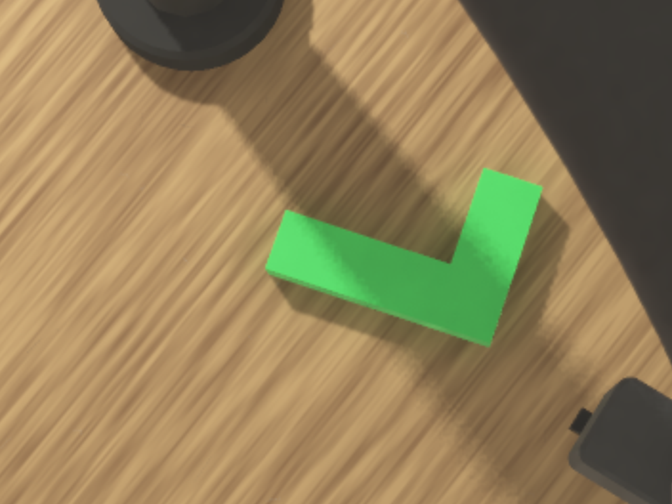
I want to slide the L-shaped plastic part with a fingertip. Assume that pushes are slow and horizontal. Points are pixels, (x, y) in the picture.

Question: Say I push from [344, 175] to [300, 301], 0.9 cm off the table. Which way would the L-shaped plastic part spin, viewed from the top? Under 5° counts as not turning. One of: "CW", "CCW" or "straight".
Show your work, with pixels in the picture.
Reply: In the picture, it goes mostly down.
The center of mass is at [421, 263].
The push's line passes left of the center of mass.
Pushing down, left of the center of mass, turns it counterclockwise.
Answer: CCW
